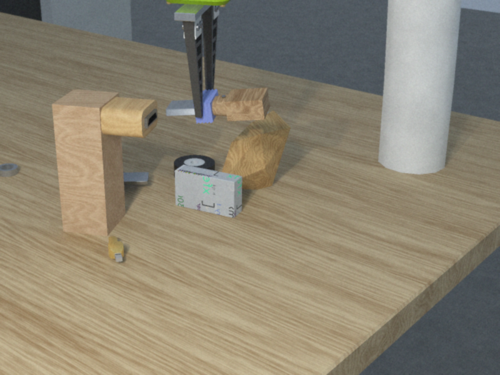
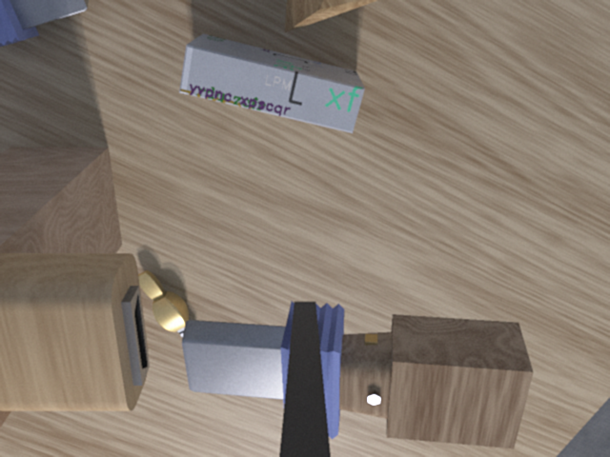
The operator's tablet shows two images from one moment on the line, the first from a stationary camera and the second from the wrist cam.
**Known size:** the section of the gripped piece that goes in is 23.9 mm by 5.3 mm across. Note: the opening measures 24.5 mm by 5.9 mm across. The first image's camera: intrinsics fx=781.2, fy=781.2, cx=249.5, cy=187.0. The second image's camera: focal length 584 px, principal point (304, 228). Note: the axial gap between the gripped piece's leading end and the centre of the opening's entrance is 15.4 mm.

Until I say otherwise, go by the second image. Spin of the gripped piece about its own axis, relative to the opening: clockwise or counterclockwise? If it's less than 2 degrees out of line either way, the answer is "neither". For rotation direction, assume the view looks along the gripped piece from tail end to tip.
Counterclockwise
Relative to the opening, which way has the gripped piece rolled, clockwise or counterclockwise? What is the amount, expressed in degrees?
7.0 degrees counterclockwise
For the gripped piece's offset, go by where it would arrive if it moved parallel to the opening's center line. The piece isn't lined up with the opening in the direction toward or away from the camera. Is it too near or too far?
Too near
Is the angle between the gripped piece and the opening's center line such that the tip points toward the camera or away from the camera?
Away
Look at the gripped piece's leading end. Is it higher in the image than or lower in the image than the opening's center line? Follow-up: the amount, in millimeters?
6.4 mm lower
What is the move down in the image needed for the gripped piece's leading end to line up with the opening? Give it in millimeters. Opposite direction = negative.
-6.4
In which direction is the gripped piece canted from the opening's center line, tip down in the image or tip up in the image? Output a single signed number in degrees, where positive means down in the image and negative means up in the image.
-4.0
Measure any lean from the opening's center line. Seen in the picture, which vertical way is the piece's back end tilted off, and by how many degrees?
Down, 4.0°
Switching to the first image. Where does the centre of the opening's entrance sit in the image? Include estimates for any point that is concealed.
(152, 118)
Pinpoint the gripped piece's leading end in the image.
(169, 107)
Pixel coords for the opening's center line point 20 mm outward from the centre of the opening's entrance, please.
(174, 120)
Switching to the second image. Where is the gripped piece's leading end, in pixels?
(188, 360)
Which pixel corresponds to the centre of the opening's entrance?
(140, 336)
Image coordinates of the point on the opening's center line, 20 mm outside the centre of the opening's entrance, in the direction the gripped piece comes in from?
(211, 336)
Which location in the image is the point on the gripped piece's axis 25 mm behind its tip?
(282, 367)
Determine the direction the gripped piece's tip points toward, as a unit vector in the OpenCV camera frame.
[-0.99, -0.05, 0.11]
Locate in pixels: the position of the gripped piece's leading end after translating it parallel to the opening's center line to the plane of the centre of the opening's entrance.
(130, 360)
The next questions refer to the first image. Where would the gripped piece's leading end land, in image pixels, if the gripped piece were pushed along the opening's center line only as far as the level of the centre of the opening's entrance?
(151, 106)
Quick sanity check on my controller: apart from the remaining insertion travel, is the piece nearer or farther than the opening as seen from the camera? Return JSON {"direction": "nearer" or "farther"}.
{"direction": "nearer"}
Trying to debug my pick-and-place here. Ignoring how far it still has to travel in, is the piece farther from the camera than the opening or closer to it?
Closer
